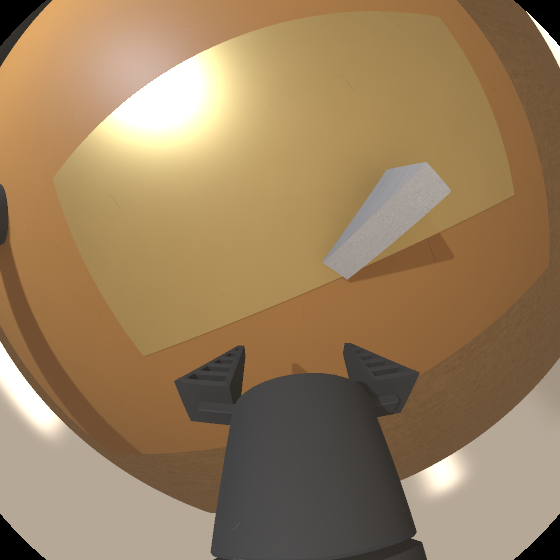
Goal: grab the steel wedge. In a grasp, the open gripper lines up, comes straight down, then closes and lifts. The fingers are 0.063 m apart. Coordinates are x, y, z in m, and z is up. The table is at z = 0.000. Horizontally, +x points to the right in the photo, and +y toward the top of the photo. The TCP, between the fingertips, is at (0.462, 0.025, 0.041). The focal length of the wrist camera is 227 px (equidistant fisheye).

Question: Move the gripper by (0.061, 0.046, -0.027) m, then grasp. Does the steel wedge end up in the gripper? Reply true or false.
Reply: false

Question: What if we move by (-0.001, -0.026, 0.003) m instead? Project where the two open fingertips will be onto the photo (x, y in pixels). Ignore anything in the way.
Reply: (245, 382) and (336, 380)

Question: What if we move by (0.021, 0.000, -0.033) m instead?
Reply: (278, 324) and (358, 321)

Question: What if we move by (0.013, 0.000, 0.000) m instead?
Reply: (264, 351) and (361, 347)

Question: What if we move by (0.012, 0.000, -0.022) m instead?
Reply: (265, 332) and (351, 329)
